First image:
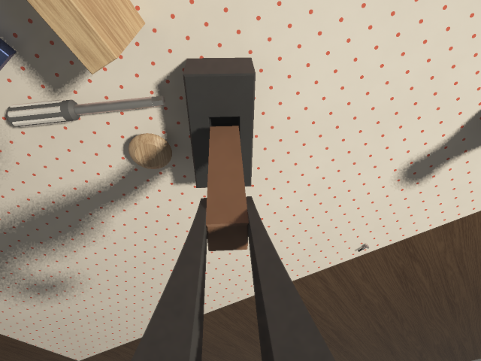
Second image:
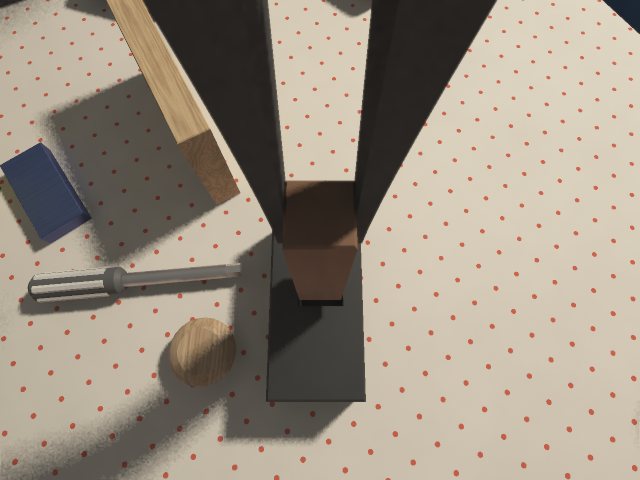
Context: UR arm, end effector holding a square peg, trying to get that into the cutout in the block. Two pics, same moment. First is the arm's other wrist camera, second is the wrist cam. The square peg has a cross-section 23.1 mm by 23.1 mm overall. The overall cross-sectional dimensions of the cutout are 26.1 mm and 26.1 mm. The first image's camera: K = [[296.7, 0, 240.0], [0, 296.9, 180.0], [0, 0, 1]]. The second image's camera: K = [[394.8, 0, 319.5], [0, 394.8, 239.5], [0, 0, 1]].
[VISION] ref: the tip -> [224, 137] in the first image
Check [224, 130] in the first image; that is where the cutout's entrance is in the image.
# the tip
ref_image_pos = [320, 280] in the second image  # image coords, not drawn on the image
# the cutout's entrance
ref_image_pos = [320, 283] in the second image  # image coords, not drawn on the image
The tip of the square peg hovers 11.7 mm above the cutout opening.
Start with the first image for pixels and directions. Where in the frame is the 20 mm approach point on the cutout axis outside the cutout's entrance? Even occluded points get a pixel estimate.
[225, 143]
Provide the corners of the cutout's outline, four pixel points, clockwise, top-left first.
[208, 117], [239, 116], [239, 143], [210, 143]
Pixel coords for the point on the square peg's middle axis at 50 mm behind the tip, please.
[225, 175]
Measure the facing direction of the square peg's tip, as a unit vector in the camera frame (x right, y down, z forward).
[-0.06, -0.64, 0.77]
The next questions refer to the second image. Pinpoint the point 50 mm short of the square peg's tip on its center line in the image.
[320, 258]
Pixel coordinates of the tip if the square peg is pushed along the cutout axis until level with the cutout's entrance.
[320, 284]
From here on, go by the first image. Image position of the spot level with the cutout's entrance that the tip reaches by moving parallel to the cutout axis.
[224, 130]
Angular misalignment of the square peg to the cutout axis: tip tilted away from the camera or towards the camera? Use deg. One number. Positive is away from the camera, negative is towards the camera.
0
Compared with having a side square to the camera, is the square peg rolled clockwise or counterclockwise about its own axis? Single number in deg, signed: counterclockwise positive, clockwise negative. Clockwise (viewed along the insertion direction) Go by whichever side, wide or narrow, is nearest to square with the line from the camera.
0
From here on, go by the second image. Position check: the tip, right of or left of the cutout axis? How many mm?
Left, 0.1 mm
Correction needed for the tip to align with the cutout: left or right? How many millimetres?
Right, 0.1 mm
